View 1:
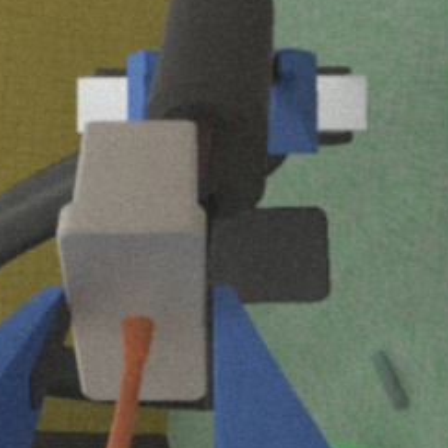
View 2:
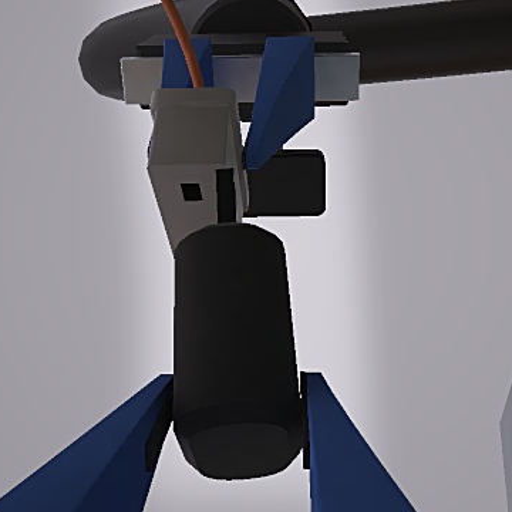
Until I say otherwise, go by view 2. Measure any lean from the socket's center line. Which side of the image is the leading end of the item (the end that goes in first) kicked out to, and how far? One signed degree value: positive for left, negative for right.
5°
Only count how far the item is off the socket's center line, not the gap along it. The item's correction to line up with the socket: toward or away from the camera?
Away
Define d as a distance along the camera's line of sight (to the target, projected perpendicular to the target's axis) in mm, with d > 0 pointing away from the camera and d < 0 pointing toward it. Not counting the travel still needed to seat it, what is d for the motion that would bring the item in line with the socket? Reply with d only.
10
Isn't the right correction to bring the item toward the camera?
No
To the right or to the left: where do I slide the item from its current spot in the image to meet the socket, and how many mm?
To the left, 7 mm
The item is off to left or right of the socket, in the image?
Right
